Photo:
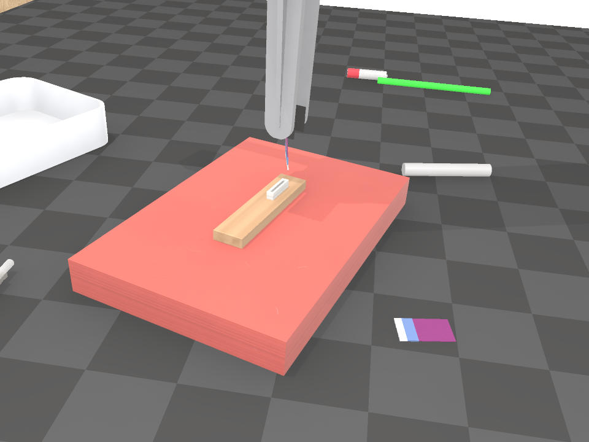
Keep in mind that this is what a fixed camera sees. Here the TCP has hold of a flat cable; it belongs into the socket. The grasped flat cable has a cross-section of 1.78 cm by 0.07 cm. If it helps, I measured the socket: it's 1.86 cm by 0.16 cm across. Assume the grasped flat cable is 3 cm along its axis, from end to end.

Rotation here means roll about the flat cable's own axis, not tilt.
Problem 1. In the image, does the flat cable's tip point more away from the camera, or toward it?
Away

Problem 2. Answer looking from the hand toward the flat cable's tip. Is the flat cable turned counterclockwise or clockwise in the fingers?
Counterclockwise

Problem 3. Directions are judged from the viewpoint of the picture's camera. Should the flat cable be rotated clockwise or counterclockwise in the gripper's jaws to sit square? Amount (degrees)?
Clockwise, 31 degrees

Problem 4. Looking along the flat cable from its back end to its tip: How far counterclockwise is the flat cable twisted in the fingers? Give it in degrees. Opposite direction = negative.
31
